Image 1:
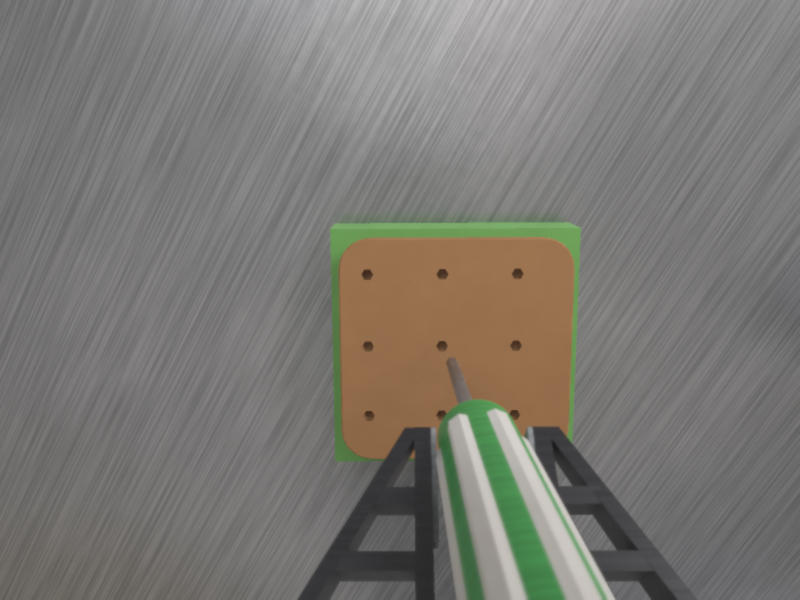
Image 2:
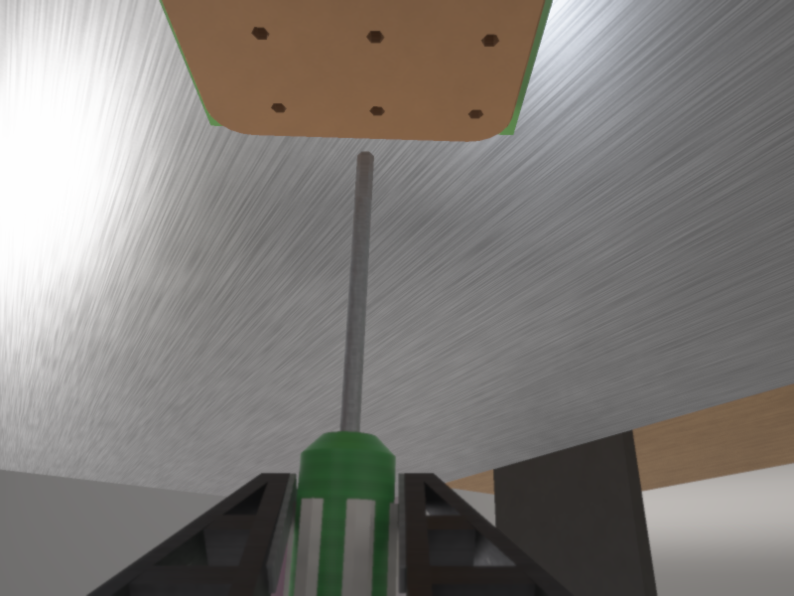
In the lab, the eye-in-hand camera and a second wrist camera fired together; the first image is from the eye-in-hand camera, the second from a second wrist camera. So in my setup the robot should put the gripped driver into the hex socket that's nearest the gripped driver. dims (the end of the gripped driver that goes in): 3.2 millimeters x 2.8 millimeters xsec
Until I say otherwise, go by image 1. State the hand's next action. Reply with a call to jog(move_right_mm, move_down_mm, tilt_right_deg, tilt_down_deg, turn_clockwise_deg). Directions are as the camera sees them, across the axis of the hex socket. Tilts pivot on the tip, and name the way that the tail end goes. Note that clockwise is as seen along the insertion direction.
jog(-0.7, 1.9, 0, 0, 1)

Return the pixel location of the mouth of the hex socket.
(442, 346)

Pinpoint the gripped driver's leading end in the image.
(451, 362)

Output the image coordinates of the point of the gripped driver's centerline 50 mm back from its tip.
(473, 426)

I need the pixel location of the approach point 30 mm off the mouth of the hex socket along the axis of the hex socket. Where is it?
(449, 371)

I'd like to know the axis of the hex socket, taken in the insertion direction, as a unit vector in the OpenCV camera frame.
[0.00, -0.15, 0.99]

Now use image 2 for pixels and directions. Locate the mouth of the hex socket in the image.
(375, 37)

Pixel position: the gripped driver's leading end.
(365, 155)

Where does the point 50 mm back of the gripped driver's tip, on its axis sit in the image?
(350, 418)

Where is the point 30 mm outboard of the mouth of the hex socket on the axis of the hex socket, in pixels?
(368, 160)

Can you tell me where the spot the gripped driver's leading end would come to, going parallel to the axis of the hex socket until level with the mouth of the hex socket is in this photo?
(372, 44)

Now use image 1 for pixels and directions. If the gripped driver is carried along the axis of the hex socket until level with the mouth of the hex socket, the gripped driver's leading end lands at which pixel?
(444, 340)

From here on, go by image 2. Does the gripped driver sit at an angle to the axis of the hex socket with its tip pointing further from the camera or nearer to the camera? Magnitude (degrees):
0°

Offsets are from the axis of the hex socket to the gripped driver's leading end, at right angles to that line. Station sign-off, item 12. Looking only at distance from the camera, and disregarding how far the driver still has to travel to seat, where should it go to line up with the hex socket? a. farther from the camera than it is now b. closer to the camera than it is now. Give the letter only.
b

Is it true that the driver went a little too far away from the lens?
Yes
